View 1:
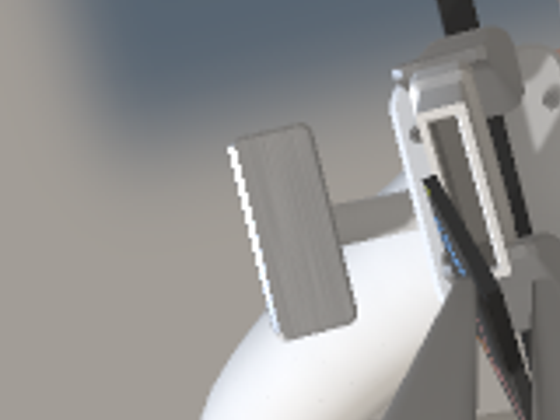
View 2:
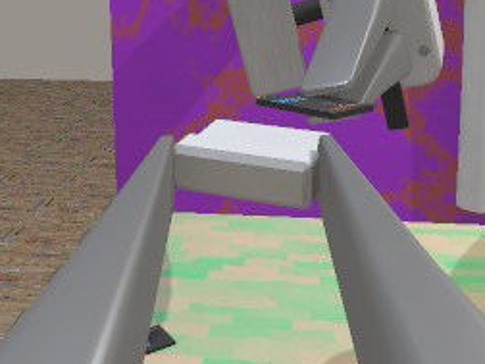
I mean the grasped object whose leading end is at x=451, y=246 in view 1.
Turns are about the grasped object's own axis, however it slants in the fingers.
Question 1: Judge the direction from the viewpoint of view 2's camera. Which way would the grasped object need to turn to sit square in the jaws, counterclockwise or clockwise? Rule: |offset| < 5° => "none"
Counterclockwise
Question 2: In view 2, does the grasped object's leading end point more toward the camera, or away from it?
Toward
